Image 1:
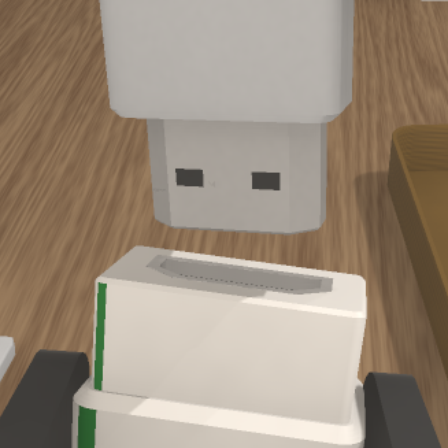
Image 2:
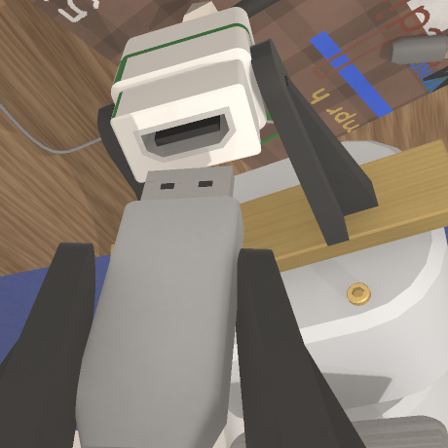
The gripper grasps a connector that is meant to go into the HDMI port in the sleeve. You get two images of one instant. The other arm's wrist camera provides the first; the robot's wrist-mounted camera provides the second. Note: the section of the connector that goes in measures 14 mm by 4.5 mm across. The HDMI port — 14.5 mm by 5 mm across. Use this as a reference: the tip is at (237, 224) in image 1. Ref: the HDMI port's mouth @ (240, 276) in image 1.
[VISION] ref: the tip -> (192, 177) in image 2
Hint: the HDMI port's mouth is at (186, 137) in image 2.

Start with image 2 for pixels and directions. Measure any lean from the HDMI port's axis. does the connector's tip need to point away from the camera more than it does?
yes

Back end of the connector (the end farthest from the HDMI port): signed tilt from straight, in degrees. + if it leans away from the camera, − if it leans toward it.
8.4°

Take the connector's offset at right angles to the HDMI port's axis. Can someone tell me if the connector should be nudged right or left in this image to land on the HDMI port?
It should be nudged left.

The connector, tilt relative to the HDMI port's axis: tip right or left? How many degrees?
4.0 degrees right

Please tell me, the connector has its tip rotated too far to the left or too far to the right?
Too far to the right.

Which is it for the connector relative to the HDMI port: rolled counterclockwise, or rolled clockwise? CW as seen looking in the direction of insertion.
clockwise

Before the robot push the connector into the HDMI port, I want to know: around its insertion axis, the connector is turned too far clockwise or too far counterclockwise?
Too far clockwise

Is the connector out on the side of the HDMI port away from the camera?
Yes

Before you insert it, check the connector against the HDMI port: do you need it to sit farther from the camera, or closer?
Closer
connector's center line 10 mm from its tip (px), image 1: (232, 98)
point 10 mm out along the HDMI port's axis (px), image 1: (251, 162)
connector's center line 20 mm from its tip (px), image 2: (175, 270)
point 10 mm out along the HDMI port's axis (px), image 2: (183, 170)
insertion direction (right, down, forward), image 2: [0.03, -0.64, 0.76]
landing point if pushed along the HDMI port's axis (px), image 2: (193, 160)
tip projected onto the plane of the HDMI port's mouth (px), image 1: (231, 288)

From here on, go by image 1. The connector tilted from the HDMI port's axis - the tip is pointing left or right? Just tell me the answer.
right
